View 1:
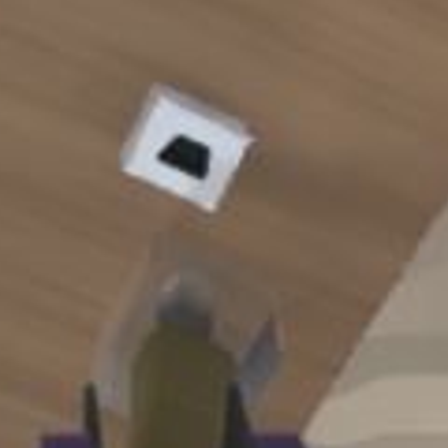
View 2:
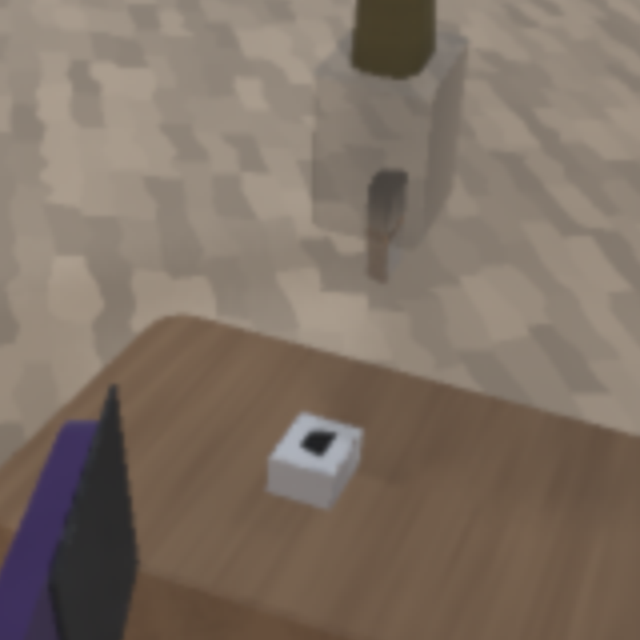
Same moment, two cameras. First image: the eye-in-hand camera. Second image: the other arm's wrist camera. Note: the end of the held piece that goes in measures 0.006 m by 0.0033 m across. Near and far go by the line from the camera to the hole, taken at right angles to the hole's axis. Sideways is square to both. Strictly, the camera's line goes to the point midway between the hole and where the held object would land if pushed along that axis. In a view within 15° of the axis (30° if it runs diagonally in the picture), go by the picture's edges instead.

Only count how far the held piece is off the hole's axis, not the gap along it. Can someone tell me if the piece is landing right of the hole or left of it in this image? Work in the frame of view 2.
It's landing right of it.
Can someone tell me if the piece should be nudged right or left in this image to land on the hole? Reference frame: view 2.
It should be nudged left.
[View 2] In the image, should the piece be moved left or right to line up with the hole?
Left
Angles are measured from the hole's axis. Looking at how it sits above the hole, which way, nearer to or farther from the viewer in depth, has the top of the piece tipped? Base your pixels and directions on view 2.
Toward the viewer
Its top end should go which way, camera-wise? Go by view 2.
Away from the camera.
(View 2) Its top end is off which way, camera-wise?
Toward the camera.
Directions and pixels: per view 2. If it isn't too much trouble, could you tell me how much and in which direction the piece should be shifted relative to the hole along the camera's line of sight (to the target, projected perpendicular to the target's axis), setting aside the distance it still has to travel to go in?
1 mm away from the camera
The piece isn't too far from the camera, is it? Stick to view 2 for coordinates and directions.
No, it isn't.
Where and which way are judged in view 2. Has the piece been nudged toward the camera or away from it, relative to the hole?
Toward it
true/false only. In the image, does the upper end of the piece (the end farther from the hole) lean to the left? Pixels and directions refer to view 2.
true
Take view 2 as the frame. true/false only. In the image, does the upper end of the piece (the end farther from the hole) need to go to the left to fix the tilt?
false
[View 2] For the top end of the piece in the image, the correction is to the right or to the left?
right
